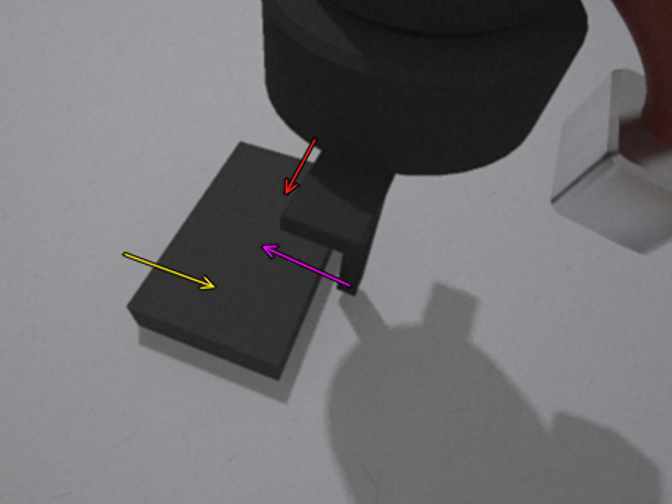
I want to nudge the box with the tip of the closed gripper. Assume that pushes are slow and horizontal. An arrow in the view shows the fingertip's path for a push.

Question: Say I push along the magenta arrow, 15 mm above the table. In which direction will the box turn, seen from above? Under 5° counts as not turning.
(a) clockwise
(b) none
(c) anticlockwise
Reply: b
